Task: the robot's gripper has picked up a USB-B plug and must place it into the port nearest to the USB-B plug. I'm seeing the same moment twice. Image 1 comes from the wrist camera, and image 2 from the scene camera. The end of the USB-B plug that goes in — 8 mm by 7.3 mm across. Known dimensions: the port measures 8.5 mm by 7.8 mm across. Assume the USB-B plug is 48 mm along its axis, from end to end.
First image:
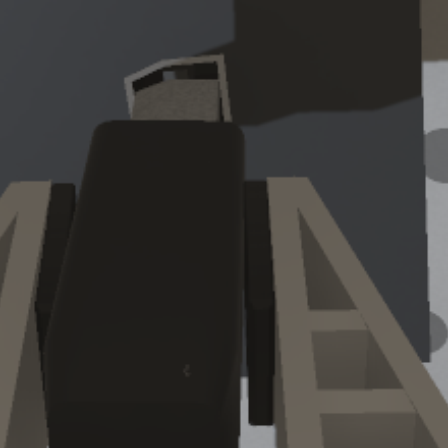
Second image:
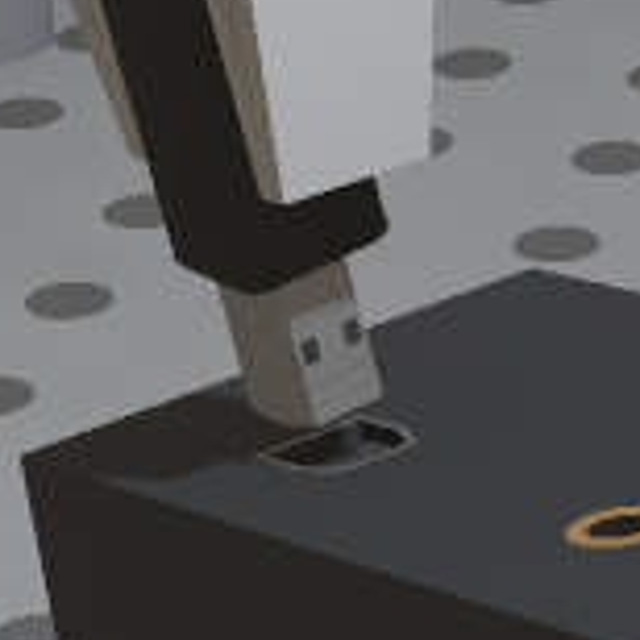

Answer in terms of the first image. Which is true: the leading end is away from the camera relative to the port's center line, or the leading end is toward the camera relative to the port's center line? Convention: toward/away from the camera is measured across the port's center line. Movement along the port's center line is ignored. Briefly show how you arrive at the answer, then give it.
The first image: leading end at (178, 119), port at (178, 105)
The second image: leading end at (325, 402), port at (343, 446)
Let g be the gap along the axis, d the offset away from the first image's camera, and s the offset to the right in the first image
s ≈ -0.1 mm
In the first image it looks 1.3 mm out along the axis: 0.54 g + 0.84 d = 1.3
In the second image it looks 3.3 mm out along the axis: 0.95 g + 0.13 d + 0.28 s = 3.3
Solving: g = 3.6 mm, d = -0.8 mm
So: Toward

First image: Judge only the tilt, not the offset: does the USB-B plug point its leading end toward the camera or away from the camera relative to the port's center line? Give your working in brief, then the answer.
Leading end at (178, 119)
30 mm back along its center line: (155, 304)
If it were straight, that would be at (174, 345)
The difference has a component of 38.3 px toward the camera
At about 10.59 px/mm, that's 38.3 / 10.59 = 3.6 mm
Its back end leans asin(3.6 / 30) = 7° that way, so its leading end points away from the camera
So: Away

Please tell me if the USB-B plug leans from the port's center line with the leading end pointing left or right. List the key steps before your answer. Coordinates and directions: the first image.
Leading end at (178, 119)
30 mm back along its center line: (155, 304)
If it were straight, that would be at (174, 345)
The difference has a component of 19.1 px left
At about 13.93 px/mm, that's 19.1 / 13.93 = 1.4 mm
Its back end leans asin(1.4 / 30) = 3° that way, so its leading end points right
So: Right
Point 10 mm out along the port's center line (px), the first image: (177, 168)
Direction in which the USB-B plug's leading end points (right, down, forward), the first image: [0.03, -0.48, 0.88]
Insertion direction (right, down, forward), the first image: [-0.01, -0.58, 0.81]
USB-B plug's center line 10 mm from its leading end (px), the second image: (290, 276)
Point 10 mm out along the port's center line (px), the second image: (320, 314)
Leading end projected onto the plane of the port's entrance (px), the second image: (333, 450)
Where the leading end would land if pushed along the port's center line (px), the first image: (178, 97)
